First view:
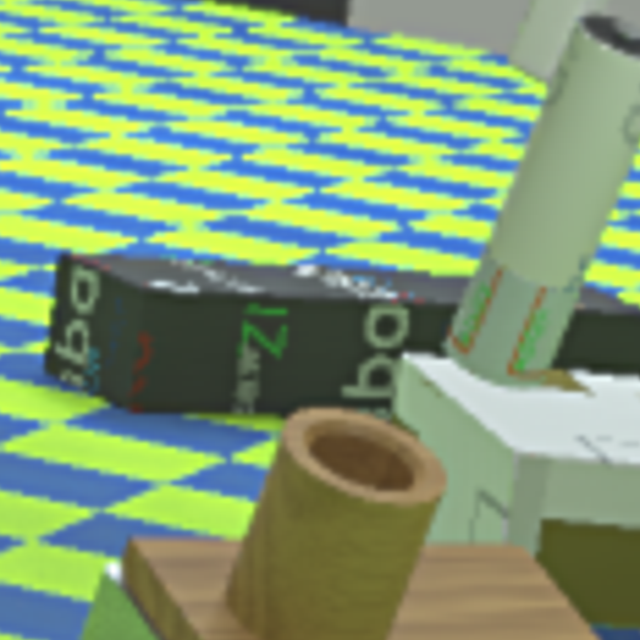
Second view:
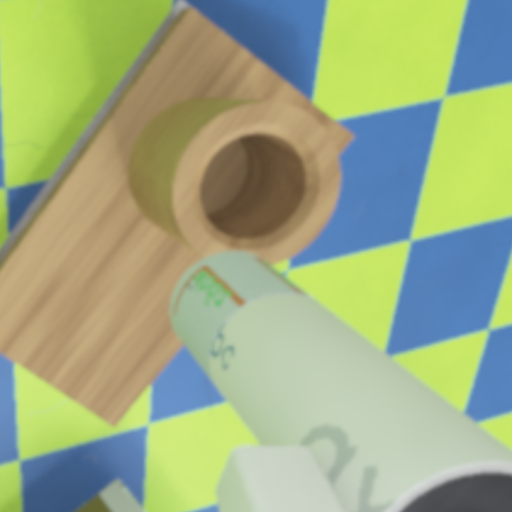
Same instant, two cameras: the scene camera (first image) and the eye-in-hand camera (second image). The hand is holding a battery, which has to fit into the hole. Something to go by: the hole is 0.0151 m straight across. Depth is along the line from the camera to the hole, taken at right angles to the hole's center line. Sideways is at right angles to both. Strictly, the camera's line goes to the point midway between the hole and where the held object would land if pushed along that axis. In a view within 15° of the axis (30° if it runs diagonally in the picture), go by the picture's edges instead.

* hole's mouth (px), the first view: (365, 455)
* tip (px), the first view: (492, 366)
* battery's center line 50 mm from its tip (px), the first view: (627, 37)
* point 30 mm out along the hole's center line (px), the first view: (435, 267)
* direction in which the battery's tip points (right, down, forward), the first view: [-0.35, 0.84, 0.42]
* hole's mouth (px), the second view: (256, 188)
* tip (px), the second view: (224, 303)
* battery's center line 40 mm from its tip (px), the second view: (392, 473)
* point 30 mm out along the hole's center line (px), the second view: (366, 225)
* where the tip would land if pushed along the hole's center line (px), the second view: (188, 276)
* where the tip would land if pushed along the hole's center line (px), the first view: (457, 457)
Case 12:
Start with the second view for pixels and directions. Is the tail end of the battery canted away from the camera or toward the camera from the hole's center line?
away
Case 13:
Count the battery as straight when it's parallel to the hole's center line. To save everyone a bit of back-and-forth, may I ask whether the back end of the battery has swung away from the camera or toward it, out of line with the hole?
Away
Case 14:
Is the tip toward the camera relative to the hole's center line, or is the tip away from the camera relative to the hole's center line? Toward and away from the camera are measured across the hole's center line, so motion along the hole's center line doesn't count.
toward
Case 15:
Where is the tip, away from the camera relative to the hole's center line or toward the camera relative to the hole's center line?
toward
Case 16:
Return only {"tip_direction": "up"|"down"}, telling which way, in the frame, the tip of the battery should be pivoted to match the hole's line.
{"tip_direction": "down"}
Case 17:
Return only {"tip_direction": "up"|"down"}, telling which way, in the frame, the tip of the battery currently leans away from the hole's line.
{"tip_direction": "up"}
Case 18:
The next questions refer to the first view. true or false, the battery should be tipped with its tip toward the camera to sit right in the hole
false
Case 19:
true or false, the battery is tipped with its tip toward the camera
true
